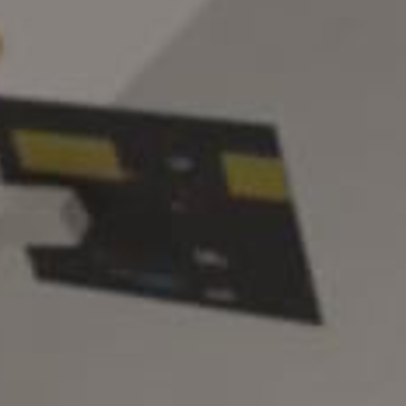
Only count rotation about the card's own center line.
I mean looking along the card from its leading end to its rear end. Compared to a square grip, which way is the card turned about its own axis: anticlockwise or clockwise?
clockwise
